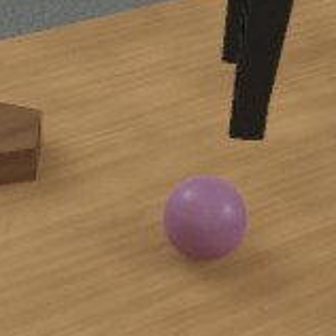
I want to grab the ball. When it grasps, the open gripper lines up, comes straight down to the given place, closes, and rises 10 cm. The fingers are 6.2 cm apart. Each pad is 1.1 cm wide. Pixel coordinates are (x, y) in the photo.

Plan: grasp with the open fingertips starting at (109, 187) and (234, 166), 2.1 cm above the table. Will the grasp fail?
Yes.
